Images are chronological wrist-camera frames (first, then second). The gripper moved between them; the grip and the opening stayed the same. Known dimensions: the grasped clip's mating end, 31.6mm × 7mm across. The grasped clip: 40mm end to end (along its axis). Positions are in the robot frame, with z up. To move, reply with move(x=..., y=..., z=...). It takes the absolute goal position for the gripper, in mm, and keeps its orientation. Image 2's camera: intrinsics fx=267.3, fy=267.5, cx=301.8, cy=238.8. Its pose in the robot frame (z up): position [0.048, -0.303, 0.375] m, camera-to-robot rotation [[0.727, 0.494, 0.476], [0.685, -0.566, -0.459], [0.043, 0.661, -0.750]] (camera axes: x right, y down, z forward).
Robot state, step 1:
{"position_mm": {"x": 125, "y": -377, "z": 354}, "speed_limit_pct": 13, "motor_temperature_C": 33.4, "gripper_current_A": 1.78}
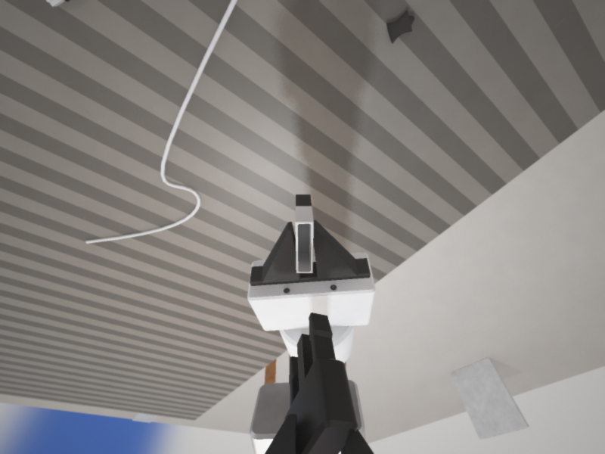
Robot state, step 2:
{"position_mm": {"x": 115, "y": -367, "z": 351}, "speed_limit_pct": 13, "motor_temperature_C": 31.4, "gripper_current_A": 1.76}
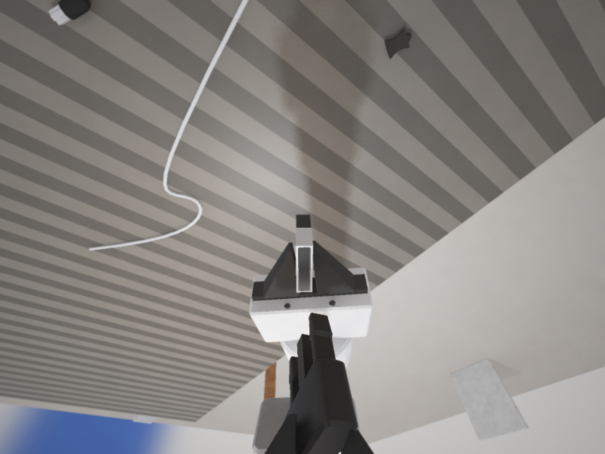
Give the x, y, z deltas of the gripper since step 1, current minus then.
{"x": -10, "y": 10, "z": -3}
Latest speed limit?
13%
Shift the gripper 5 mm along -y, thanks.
move(x=115, y=-372, z=351)
